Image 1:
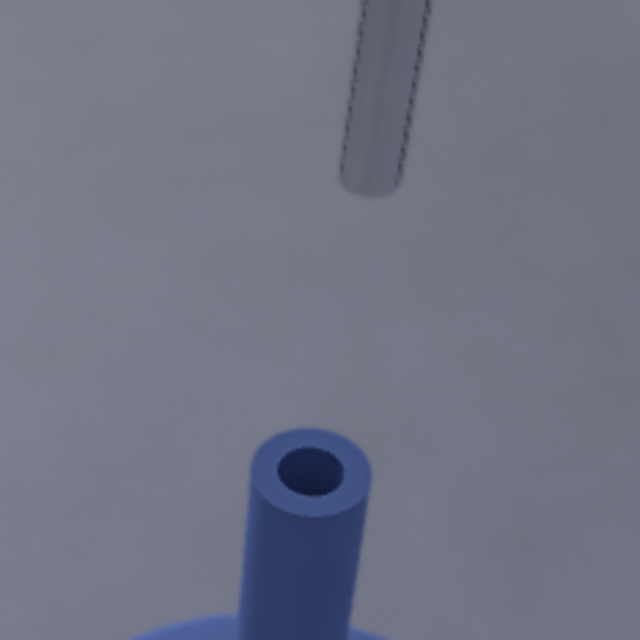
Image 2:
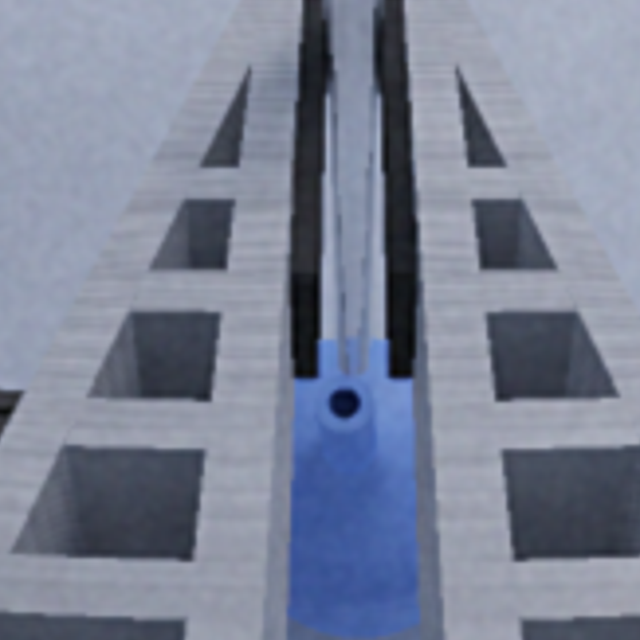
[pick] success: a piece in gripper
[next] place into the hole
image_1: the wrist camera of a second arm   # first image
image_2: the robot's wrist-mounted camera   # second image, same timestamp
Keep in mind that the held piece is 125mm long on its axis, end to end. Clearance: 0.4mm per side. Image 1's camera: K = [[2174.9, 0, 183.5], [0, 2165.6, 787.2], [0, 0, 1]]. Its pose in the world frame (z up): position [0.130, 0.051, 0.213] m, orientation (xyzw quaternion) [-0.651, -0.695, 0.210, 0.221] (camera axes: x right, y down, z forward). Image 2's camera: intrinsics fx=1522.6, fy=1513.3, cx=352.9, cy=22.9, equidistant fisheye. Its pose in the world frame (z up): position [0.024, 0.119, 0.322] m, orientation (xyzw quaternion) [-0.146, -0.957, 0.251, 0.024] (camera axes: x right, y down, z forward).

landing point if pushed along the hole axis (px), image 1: (333, 457)
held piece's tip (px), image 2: (353, 361)
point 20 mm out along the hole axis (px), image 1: (335, 269)

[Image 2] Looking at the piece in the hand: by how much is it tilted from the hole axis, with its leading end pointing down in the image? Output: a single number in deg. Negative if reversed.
-1

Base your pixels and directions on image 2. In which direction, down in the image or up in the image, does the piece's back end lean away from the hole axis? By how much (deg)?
down, 1 deg

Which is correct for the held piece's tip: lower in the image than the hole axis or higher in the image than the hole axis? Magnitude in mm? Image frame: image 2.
lower, 1.1 mm
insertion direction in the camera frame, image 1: [-0.03, 0.58, 0.81]
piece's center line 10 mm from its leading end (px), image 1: (389, 47)

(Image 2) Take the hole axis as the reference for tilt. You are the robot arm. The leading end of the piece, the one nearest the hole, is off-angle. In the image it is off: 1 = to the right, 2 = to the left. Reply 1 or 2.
2

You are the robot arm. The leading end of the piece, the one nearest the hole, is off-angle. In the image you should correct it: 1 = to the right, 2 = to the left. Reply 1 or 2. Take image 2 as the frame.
1
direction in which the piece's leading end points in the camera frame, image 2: [0.00, 0.47, 0.88]
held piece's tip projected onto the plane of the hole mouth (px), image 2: (358, 409)
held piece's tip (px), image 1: (369, 176)
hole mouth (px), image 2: (344, 403)
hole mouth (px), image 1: (311, 471)
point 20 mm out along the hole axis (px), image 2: (339, 367)

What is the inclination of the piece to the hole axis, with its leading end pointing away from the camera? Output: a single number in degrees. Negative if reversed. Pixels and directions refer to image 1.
-1

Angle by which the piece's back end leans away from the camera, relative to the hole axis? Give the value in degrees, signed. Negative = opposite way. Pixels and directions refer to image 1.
1
